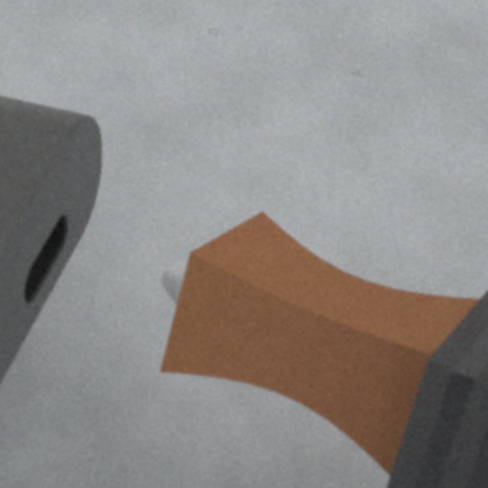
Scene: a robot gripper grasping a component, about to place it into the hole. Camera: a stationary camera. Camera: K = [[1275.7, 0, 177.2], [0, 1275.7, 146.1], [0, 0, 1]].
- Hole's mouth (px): [46, 258]
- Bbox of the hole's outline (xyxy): [25, 216, 67, 301]
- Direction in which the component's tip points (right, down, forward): [-0.86, -0.33, 0.38]
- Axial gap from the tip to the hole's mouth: 22 mm
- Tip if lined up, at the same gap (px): [169, 289]
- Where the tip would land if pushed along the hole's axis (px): [52, 241]
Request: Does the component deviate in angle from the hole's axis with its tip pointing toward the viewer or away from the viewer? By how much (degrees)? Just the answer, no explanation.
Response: Away, 8°
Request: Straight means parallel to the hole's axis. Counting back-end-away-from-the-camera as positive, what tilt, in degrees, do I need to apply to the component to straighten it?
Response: 8 degrees
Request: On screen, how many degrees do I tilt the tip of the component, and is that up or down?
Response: 9°, down
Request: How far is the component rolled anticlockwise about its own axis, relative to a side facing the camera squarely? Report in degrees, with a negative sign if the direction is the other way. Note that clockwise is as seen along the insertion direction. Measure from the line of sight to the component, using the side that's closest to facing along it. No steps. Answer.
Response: 25
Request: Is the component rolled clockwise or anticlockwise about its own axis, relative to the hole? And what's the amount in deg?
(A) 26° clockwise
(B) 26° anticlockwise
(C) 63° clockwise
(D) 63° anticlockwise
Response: A
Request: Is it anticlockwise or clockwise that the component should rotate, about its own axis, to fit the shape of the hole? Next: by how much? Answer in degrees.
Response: Anticlockwise, 26°
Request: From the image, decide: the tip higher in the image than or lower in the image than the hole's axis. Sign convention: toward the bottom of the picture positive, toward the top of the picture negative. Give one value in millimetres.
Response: -3
